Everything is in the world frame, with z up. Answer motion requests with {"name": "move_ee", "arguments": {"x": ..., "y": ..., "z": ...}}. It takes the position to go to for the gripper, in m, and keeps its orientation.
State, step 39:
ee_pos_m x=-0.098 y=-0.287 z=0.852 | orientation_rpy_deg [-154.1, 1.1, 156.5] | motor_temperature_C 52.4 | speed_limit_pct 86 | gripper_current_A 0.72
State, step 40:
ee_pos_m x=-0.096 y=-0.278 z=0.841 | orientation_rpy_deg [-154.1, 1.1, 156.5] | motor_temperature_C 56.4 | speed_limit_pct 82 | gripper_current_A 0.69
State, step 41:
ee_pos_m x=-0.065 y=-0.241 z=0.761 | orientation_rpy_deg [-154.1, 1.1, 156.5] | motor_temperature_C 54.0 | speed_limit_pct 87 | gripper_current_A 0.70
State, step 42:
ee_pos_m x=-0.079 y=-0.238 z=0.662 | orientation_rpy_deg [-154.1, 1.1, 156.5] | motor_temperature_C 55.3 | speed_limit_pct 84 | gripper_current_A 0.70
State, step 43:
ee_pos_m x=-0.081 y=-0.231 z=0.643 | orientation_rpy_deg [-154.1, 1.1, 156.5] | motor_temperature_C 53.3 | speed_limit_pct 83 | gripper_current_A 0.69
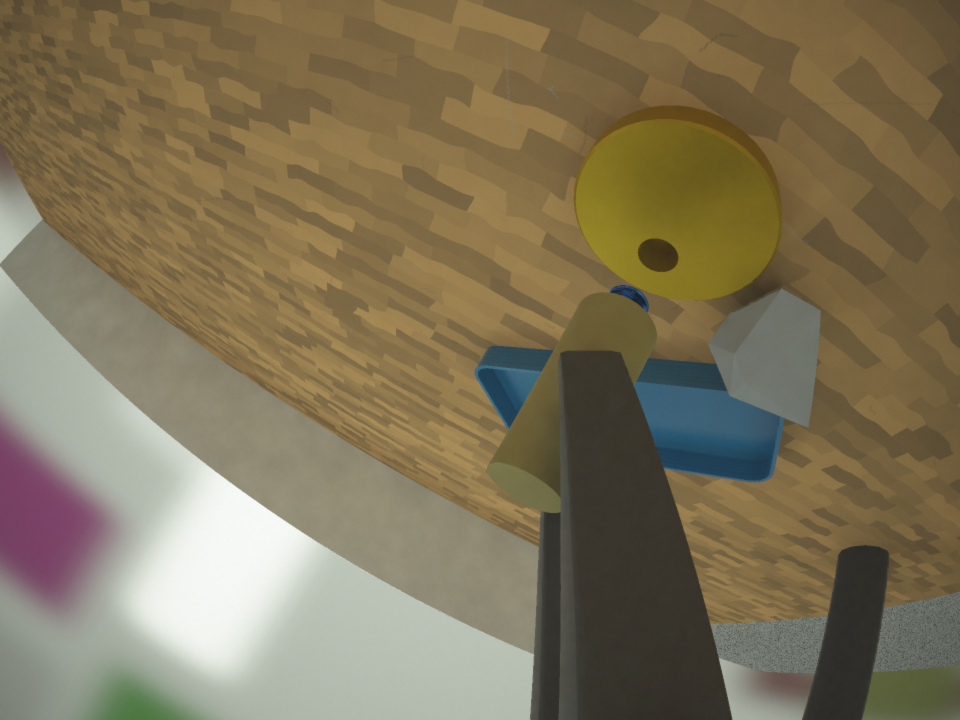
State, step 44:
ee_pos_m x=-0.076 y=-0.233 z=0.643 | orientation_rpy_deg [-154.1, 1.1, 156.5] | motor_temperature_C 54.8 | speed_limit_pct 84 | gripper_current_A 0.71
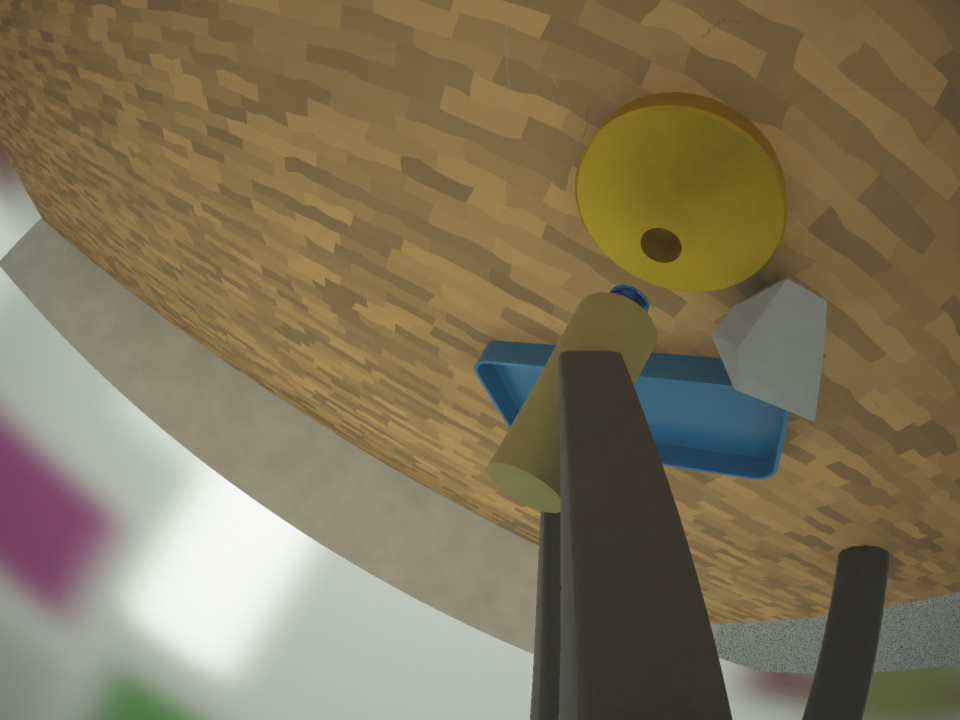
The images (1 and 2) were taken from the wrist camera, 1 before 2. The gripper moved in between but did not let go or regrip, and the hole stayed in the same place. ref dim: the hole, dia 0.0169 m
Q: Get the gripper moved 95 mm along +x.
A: {"name": "move_ee", "arguments": {"x": 0.019, "y": -0.233, "z": 0.643}}
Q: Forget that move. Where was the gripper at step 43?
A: x=-0.081 y=-0.231 z=0.643
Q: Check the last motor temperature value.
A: 54.8 C
